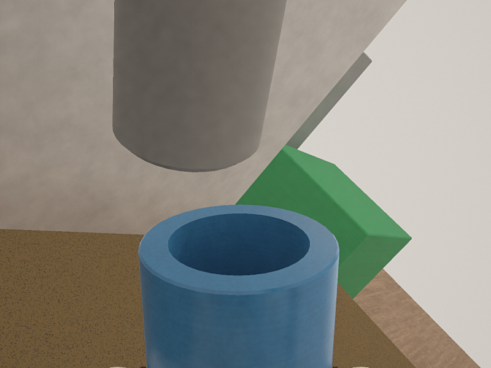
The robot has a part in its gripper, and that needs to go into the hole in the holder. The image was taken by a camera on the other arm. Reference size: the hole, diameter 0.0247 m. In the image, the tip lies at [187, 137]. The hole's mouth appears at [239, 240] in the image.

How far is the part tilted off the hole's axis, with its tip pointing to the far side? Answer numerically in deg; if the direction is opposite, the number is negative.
14
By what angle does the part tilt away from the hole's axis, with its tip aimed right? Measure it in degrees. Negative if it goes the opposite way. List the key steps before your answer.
Tip at [187, 137]
10 mm back along its center line: [193, 75]
If it were straight, that would be at [184, 70]
The difference has a component of 9.5 px right
At about 7.09 px/mm, that's 9.5 / 7.09 = 1.3 mm
Its tail end leans asin(1.3 / 10) = 7° that way, so its tip points left
Final answer: -7
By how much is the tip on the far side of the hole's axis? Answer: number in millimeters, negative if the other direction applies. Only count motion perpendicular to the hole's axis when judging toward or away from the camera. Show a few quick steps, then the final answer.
Tip at [187, 137], hole at [239, 240]
Gap along the axis ≈ 20.4 mm
Pushed straight in, it lands at [191, 259]
Its miss has a component of 17.7 px to the near side
Scale that way ≈ 2.67 px/mm
Offset = 17.7 / 2.67 = 6.6 mm
Final answer: -6.6
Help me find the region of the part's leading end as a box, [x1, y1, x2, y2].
[122, 109, 249, 171]
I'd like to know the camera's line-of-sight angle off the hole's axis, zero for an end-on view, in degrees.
64 deg
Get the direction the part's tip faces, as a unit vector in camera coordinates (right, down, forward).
[-0.15, 0.83, 0.54]
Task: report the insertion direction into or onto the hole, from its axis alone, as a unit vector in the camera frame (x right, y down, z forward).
[0.00, 0.94, 0.34]
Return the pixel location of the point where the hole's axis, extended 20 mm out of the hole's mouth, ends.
[238, 129]
